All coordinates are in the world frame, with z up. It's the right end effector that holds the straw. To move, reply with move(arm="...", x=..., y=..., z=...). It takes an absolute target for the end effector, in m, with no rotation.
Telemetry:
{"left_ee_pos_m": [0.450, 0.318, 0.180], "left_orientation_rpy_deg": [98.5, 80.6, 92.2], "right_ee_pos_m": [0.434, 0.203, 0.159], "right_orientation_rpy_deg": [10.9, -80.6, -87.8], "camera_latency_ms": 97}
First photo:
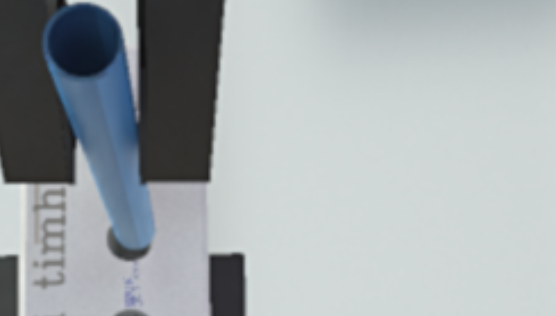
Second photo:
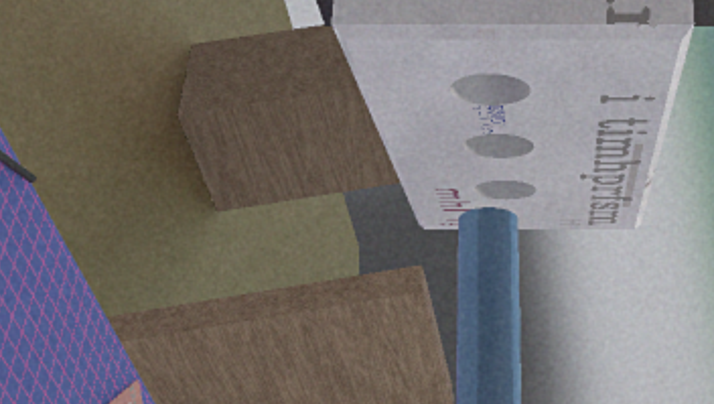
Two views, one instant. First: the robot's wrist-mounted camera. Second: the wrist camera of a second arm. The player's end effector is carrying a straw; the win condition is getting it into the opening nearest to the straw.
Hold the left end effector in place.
move(arm="left", x=0.450, y=0.318, z=0.180)
